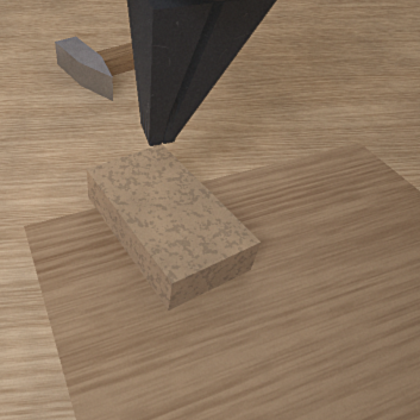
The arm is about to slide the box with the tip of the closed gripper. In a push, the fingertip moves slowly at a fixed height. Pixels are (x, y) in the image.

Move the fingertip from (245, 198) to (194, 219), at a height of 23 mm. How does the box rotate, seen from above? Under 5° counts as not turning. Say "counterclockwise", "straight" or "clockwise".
clockwise
